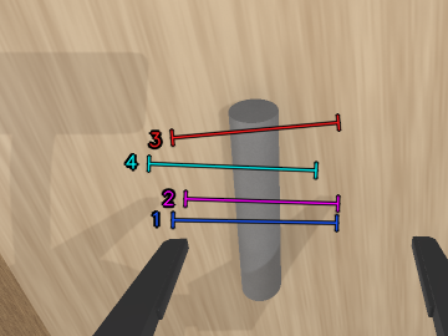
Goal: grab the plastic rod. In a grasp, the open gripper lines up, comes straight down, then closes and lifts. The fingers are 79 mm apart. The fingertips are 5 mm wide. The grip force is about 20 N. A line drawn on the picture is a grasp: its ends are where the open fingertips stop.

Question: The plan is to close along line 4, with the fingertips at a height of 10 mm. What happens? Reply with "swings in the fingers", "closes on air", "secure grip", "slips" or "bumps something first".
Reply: secure grip
